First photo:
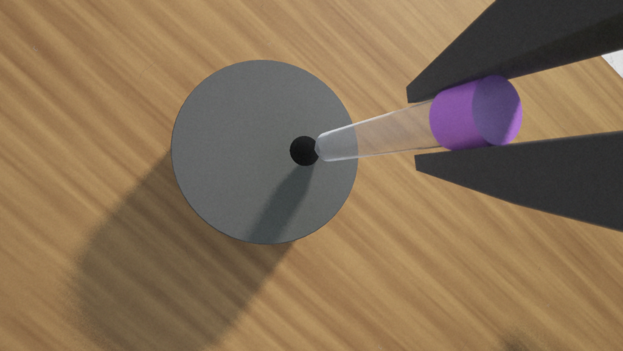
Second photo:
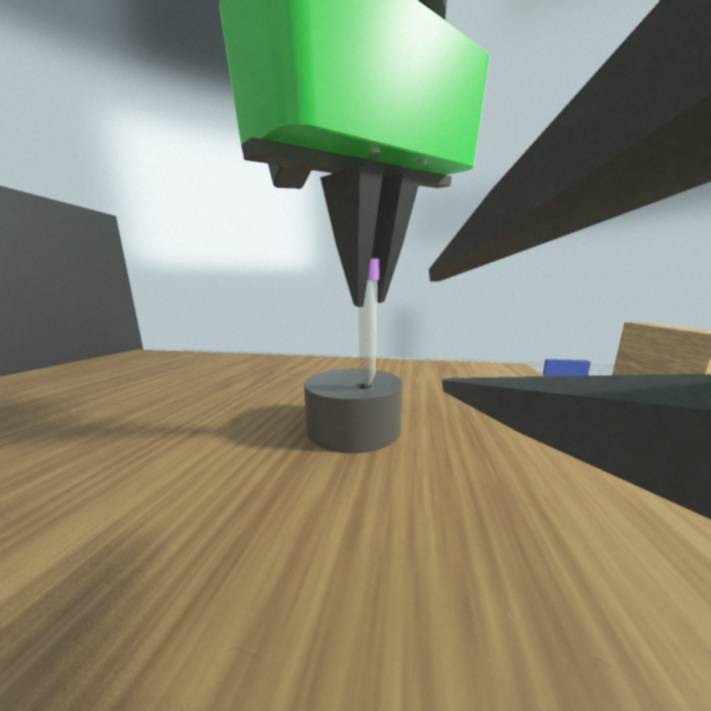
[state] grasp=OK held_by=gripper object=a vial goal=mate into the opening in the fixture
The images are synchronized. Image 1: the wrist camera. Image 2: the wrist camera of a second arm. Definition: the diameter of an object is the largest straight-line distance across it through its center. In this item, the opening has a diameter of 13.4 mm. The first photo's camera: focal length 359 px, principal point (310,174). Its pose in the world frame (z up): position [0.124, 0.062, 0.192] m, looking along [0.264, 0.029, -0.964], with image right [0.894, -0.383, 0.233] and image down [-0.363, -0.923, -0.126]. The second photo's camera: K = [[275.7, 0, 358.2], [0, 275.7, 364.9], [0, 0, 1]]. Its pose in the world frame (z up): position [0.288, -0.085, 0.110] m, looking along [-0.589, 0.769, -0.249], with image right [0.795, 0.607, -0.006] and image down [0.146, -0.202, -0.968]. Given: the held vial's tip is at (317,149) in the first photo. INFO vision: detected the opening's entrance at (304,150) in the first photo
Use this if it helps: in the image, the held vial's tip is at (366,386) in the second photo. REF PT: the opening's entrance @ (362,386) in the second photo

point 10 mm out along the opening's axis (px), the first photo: (310,146)
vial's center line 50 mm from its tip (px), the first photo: (384,134)
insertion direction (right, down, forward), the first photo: [-0.23, 0.13, 0.96]
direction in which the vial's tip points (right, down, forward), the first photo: [-0.39, 0.02, 0.92]
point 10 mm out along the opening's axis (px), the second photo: (362,373)
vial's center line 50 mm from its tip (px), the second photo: (367,322)
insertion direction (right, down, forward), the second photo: [0.01, 0.97, 0.25]
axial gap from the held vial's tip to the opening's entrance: 1.3 mm
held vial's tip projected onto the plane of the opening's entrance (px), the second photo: (366,387)
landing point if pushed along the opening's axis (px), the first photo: (317,149)
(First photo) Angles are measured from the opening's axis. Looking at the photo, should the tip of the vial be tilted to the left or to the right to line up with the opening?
To the right.
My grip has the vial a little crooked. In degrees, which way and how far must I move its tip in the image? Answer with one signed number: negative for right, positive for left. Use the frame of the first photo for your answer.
-9.5°
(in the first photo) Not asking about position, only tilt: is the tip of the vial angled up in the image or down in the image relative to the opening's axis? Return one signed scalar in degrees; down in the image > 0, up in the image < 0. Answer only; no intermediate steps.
-5.5
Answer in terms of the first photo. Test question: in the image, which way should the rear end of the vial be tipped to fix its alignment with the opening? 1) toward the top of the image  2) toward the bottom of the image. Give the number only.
1
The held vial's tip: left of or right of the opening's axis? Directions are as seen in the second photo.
right
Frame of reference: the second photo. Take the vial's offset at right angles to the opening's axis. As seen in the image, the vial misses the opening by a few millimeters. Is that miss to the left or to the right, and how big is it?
To the right, 3.4 mm
